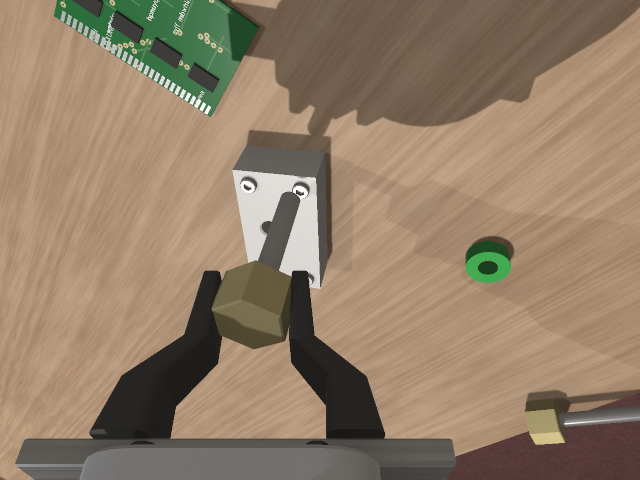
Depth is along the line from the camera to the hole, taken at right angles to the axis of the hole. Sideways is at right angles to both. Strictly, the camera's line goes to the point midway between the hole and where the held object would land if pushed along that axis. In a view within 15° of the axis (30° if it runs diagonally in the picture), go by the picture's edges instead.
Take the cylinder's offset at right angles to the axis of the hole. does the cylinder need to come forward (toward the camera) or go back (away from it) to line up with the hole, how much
back, 27.1 mm
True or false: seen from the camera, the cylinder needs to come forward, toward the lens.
False
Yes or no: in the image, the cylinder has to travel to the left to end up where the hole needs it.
Yes
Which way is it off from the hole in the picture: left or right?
Right
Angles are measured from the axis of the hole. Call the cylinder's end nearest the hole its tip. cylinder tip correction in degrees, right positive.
2.2
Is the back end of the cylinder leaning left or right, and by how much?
Right, 2.2°
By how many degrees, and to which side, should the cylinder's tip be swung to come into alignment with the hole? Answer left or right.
2.2 degrees, right
